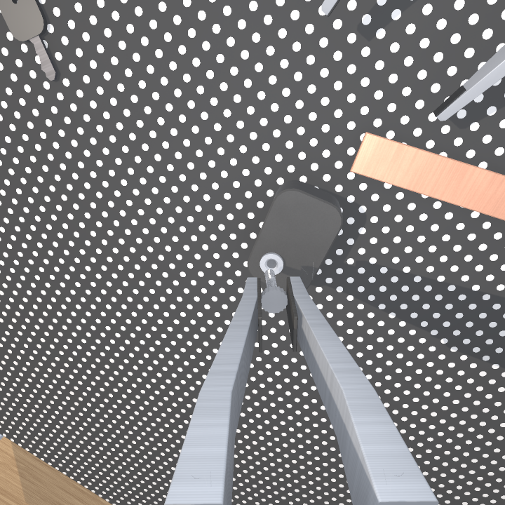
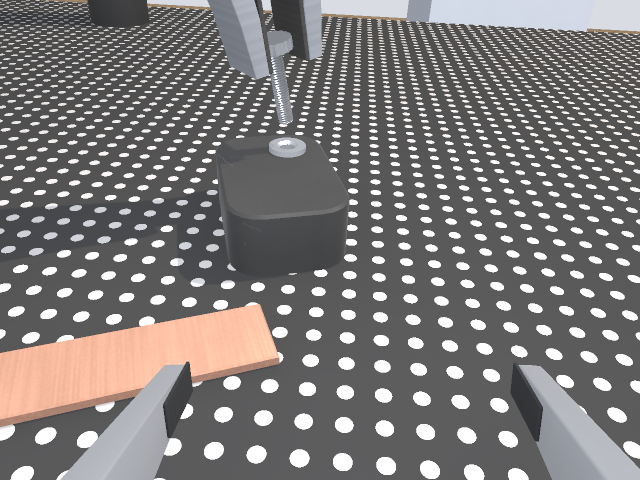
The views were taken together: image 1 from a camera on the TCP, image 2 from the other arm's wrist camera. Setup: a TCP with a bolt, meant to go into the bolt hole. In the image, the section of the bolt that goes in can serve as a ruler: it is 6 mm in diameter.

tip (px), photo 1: [269, 273]
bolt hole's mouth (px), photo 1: [271, 264]
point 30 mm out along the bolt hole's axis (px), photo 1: [265, 288]
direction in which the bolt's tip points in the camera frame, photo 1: [-0.03, -0.40, 0.92]
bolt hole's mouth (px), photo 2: [287, 144]
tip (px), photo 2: [286, 120]
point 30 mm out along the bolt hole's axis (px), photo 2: [287, 70]
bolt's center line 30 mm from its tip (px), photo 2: [272, 45]
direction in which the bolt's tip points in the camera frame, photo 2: [0.12, 0.75, 0.65]
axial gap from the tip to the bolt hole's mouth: 9.8 mm
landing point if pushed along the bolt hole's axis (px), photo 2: [286, 144]
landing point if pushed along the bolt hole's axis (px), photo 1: [271, 266]
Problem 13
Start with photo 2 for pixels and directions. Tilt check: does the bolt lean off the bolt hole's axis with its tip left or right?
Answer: right
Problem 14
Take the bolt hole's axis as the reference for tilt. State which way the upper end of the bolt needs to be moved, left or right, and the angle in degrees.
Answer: Right, 9 degrees
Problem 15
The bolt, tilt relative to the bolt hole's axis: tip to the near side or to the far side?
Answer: far side
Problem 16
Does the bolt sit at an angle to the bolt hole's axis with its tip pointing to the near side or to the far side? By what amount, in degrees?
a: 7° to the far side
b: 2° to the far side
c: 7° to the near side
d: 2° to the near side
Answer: a
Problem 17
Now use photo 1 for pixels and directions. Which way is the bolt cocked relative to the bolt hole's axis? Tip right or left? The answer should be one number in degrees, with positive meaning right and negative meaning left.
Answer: -11
